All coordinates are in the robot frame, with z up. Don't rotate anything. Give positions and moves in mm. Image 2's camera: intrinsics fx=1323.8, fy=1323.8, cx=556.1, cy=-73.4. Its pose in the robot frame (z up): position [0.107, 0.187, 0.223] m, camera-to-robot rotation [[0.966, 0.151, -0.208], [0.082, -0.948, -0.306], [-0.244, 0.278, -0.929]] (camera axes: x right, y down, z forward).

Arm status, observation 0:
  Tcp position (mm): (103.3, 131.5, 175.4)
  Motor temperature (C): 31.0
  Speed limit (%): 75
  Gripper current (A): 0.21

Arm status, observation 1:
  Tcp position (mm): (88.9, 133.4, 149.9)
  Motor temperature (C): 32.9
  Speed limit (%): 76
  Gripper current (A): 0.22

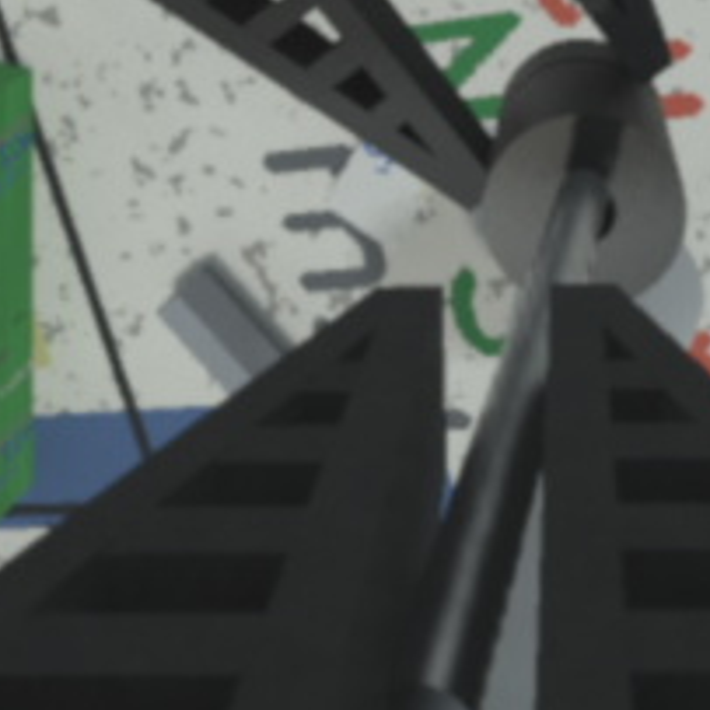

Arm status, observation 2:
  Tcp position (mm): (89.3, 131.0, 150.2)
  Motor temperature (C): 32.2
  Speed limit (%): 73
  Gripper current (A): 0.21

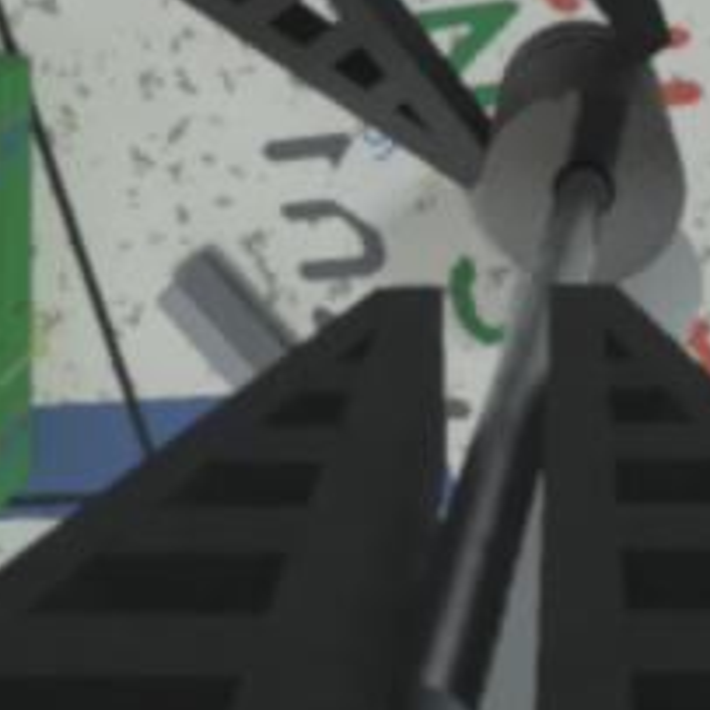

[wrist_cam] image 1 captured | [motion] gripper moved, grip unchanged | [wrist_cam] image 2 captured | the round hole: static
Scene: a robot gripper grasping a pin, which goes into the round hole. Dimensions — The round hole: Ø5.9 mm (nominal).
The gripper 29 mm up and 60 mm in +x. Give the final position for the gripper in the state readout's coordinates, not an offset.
(149.3, 131.0, 179.2)
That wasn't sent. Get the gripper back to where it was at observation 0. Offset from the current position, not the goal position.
(14.0, 0.5, 25.2)
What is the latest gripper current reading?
0.21 A
